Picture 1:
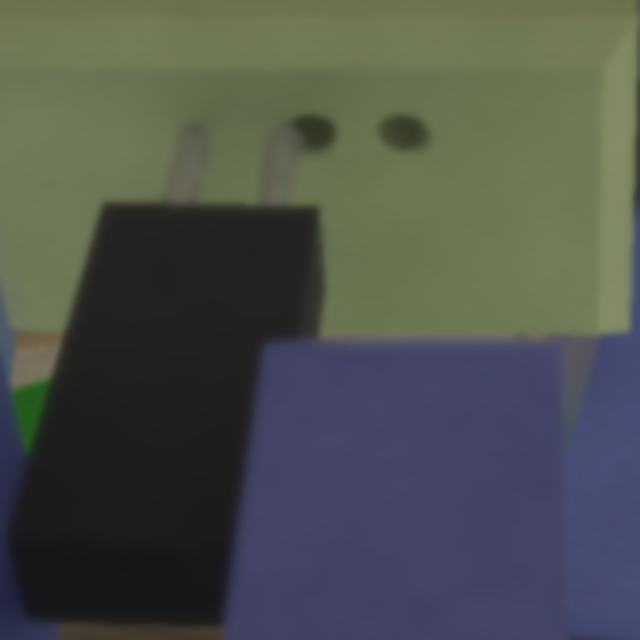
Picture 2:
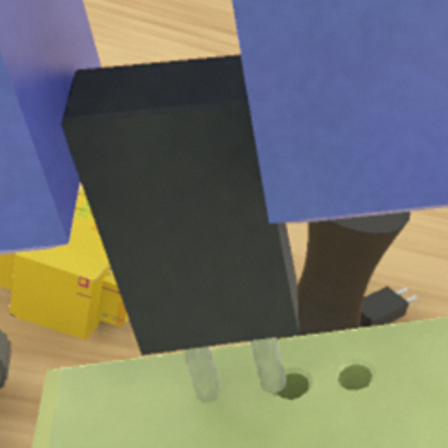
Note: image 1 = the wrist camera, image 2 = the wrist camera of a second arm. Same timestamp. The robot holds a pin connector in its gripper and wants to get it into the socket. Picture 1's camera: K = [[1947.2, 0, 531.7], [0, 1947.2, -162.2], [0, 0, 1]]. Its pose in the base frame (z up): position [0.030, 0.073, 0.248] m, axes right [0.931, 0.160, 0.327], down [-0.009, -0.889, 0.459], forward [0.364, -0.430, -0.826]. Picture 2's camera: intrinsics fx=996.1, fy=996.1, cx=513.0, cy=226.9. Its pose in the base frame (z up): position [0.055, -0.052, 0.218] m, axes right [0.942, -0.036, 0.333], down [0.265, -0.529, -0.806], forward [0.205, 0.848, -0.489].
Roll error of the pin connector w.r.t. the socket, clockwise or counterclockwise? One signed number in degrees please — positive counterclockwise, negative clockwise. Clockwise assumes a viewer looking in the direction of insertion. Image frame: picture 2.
-1
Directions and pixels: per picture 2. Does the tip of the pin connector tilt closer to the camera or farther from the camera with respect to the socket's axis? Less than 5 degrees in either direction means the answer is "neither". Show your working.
If it were straight, the pin connector would be seen about 42° from end-on
It's seen about 43° from end-on
Its back end leans 43 - 42 = 1° farther from the camera, so its tip points closer to the camera
=> neither
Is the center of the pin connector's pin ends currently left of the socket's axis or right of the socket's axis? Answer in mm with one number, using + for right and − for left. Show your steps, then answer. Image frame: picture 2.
Tip at [241, 388], socket at [323, 379]
Gap along the axis ≈ 0.2 mm
Pushed straight in, it lands at [241, 389]
Its miss has a component of 82.0 px left
Scale that way ≈ 12.77 px/mm
Offset = 82.0 / 12.77 = 6.4 mm
=> -6.4
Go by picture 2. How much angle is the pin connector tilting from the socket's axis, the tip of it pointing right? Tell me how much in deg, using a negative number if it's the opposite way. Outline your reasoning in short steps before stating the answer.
Tip at [241, 388]
20 mm back along its center line: [189, 192]
If it were straight, that would be at [193, 194]
The difference has a component of 3.7 px left
At about 15.57 px/mm, that's 3.7 / 15.57 = 0.2 mm
Its back end leans asin(0.2 / 20) = 1° that way, so its tip points right
=> 1
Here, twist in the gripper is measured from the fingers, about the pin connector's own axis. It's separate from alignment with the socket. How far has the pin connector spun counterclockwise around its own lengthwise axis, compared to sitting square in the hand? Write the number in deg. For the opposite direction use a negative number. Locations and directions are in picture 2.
-1
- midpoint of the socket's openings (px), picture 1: [356, 136]
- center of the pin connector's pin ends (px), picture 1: [240, 137]
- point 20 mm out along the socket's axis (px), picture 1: [319, 431]
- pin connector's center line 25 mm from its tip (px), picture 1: [156, 518]
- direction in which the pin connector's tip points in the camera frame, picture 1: [0.03, -0.56, 0.83]
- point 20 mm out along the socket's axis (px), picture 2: [292, 187]
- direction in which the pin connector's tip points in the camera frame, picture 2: [0.00, 0.76, 0.65]
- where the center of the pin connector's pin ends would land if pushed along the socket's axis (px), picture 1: [240, 134]
